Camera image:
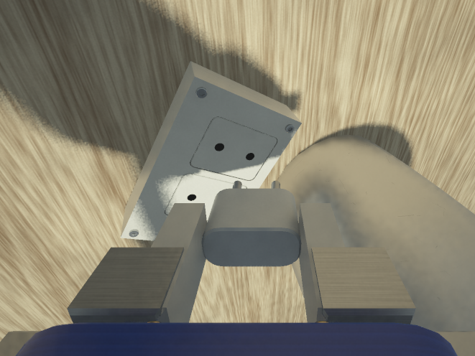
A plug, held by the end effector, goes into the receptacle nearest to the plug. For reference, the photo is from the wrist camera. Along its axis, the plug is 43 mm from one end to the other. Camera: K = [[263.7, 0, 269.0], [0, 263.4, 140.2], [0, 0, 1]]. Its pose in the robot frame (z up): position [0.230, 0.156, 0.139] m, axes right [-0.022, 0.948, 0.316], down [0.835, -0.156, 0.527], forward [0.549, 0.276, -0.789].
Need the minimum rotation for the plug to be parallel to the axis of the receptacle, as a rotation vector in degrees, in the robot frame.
[-18, 10, 0]

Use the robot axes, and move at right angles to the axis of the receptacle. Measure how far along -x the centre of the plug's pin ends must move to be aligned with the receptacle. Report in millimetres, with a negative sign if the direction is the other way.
6.9

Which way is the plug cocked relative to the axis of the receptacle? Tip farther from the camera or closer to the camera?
Farther

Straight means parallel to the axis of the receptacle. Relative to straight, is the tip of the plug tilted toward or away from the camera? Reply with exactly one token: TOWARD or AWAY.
AWAY

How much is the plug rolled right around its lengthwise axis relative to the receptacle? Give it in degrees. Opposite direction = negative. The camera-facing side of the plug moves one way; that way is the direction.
-30

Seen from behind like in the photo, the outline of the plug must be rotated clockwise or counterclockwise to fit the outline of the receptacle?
clockwise

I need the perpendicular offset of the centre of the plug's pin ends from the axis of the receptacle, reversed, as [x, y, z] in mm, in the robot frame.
[-6.9, -6.2, 0.0]

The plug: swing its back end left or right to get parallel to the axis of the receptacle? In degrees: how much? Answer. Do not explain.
Right, 15°

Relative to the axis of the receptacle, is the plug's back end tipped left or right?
Left

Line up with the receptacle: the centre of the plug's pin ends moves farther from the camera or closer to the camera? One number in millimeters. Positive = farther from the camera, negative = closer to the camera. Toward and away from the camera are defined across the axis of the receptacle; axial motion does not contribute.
-8.2

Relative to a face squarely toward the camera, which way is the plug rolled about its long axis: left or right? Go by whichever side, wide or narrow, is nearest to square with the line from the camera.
Left
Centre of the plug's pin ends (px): [256, 183]
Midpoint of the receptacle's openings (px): [235, 152]
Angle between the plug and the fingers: 0°
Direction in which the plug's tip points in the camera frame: [0.00, -0.40, 0.92]
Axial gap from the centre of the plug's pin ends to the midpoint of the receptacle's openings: 20.3 mm
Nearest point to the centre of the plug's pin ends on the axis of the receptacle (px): [244, 175]
